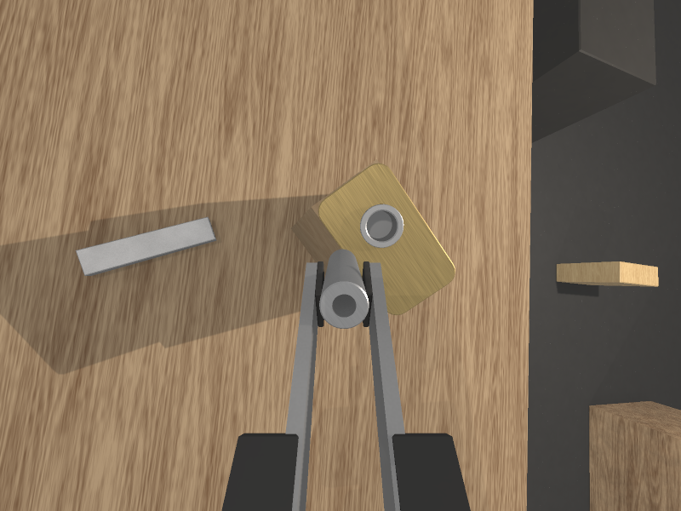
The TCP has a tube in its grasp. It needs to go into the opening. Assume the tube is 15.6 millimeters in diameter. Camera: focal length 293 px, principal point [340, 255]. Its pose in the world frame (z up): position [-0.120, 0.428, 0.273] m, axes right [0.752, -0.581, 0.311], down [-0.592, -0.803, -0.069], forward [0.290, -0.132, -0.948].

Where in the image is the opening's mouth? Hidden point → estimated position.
[382, 226]

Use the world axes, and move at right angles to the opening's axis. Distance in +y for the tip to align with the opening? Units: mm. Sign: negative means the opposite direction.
3.7

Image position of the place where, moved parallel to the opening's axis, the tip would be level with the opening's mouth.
[342, 262]

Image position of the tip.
[342, 263]

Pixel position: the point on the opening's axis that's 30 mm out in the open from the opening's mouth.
[391, 230]

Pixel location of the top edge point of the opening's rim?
[382, 210]

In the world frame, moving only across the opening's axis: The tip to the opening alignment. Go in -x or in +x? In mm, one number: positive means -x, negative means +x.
-27.1

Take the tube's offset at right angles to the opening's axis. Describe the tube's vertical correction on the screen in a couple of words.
Move it up

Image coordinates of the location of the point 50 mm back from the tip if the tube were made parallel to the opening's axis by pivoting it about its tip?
[343, 287]

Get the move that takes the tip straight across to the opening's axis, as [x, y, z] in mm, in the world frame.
[27.1, 3.7, 11.2]

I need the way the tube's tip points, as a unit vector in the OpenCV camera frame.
[0.00, -0.16, 0.99]

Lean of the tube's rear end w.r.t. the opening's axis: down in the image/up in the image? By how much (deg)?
0 degrees

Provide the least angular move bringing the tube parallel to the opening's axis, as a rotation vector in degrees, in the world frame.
[0, 0, 0]

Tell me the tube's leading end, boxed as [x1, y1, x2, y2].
[328, 249, 356, 277]

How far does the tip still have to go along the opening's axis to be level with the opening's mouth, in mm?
Hard to tell when looking along the axis: roughly 0 to 6 mm. A look from the side would settle it.

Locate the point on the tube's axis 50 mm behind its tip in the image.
[343, 287]
